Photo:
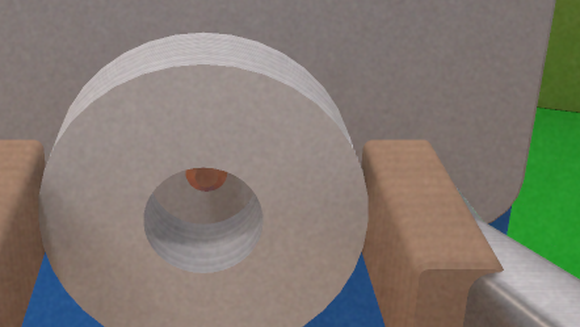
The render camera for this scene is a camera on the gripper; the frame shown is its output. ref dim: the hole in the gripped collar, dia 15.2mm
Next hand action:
It's lined up and straight, so push it straight on.
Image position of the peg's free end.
(206, 177)
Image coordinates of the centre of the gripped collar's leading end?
(203, 176)
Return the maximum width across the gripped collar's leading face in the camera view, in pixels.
297 px
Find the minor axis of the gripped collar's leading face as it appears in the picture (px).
267 px
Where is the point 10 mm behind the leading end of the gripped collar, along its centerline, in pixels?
(203, 210)
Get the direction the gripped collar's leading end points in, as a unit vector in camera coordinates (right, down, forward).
[0.00, -0.43, 0.90]
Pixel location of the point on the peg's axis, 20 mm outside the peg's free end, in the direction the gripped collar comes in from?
(206, 249)
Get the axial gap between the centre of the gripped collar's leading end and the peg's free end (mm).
1 mm
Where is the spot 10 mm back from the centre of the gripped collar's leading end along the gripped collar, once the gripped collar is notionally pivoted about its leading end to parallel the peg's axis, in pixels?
(203, 210)
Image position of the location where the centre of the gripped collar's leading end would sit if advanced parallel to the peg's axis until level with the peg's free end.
(203, 172)
